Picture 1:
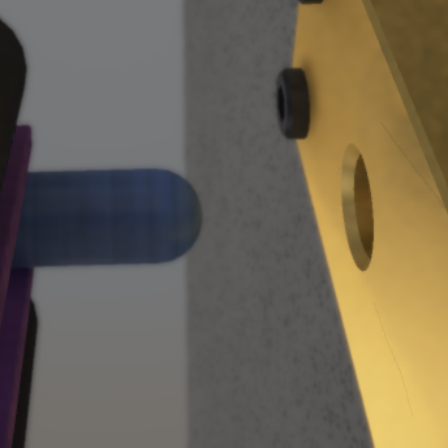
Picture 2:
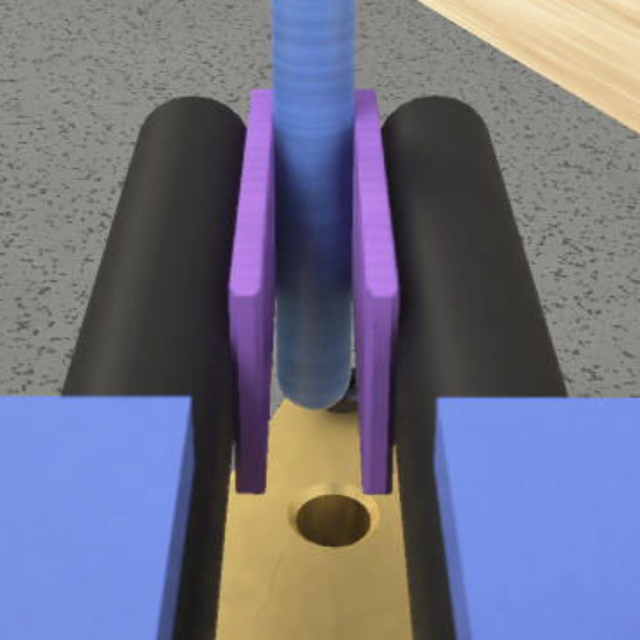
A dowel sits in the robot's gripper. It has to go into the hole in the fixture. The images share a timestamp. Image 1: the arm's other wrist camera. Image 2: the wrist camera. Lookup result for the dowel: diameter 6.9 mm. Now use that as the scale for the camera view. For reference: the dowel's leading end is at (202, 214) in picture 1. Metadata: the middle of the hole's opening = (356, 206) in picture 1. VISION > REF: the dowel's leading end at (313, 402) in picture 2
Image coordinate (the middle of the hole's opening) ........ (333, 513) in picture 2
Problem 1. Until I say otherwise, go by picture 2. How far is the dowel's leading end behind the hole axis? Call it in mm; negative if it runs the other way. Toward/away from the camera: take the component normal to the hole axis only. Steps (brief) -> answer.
Picture 2: tip at (313, 402), hole at (333, 513)
Picture 1: tip at (202, 214), hole at (356, 206)
Let g be the gap along the axis, d the offset away from picture 2's camera, and s the offset to the right in picture 2
s ≈ -1.9 mm
In picture 2 it looks 10.0 mm out along the axis: 0.74 g + 0.67 d + 0.01 s = 10.0
In picture 1 it looks 11.1 mm out along the axis: 0.97 g + 0.21 d - 0.1 s = 11.1
Solving: g = 10.5 mm, d = 3.3 mm
Answer: 3.3
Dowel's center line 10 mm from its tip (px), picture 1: (66, 217)
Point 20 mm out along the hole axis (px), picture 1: (71, 213)
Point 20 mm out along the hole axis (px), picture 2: (334, 337)
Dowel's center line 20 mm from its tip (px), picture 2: (313, 214)
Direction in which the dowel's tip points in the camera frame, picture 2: [0.01, 0.91, 0.42]
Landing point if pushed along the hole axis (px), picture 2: (313, 490)
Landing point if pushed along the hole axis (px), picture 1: (344, 210)

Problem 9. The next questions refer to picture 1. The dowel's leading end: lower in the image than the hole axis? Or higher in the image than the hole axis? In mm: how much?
0.3 mm lower

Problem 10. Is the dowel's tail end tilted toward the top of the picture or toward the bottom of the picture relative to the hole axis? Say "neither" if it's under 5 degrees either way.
neither
